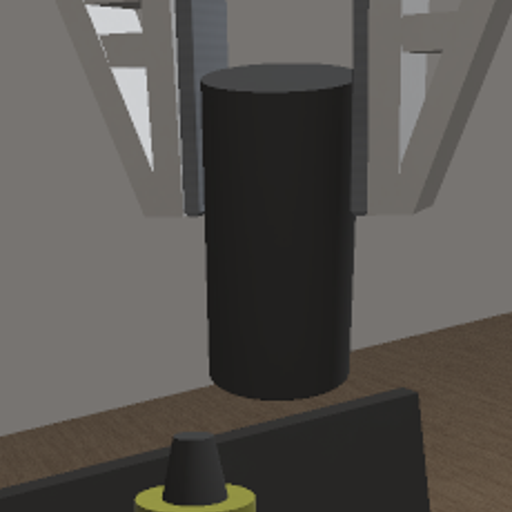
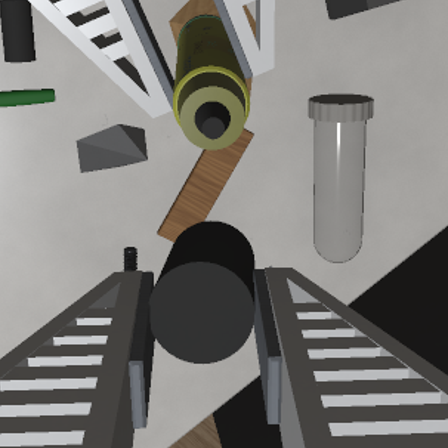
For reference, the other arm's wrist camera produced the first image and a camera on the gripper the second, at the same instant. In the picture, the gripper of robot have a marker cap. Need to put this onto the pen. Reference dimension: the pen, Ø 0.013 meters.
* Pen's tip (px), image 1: (193, 435)
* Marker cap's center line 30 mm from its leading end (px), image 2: (201, 313)
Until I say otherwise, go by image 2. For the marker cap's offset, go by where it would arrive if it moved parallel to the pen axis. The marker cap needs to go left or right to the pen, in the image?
Right
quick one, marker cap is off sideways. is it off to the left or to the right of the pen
to the left
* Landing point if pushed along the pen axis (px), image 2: (211, 258)
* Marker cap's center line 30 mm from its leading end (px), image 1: (280, 80)
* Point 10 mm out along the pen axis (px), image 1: (190, 327)
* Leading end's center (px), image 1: (279, 374)
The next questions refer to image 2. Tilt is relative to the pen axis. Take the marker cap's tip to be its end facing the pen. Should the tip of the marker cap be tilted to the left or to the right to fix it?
The tip should be tilted to the left.
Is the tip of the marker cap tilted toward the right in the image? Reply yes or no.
yes
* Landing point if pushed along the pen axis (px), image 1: (278, 389)
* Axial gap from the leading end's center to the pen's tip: 2 mm
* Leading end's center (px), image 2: (212, 262)
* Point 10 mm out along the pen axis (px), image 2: (214, 146)
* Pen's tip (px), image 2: (213, 128)
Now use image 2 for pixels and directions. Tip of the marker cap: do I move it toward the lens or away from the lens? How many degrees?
Toward the lens, 12°
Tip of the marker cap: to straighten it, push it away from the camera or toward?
Toward
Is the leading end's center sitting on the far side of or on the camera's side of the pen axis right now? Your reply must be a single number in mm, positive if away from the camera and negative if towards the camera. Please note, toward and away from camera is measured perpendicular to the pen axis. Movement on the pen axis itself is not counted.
25
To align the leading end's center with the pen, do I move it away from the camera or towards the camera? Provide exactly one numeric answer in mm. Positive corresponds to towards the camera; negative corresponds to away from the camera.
25
